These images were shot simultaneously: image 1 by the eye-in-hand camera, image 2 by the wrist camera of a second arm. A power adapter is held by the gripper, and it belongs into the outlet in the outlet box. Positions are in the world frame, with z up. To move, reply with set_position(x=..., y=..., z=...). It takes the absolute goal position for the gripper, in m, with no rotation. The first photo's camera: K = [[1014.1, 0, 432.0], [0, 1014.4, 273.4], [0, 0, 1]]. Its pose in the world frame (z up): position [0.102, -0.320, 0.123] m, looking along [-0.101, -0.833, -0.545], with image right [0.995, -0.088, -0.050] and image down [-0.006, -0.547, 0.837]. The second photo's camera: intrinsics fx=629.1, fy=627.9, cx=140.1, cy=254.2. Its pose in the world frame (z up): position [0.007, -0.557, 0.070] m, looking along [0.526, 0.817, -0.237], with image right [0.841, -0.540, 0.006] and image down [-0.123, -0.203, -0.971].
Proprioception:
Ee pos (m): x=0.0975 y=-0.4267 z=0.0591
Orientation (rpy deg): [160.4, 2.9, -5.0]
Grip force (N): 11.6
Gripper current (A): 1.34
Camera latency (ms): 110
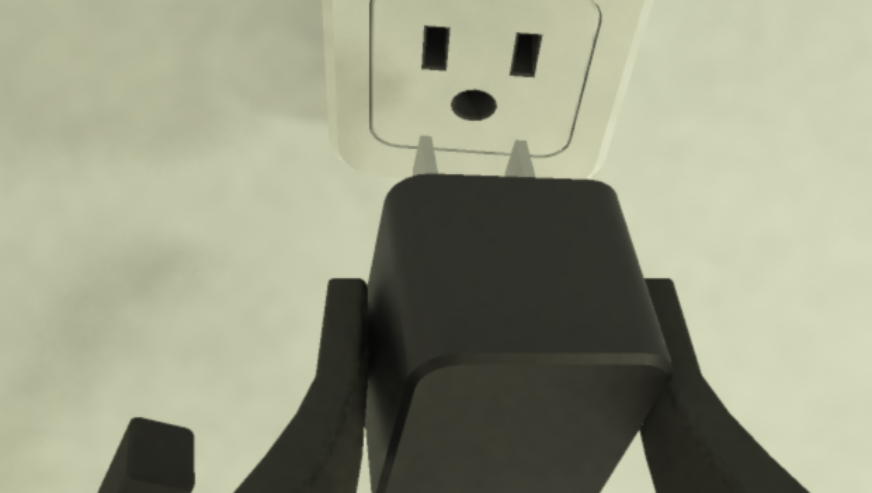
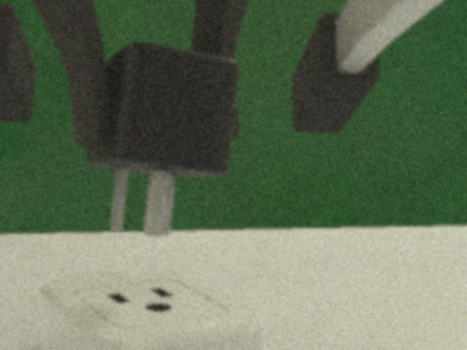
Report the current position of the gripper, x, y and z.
x=0.0975 y=-0.4267 z=0.0591
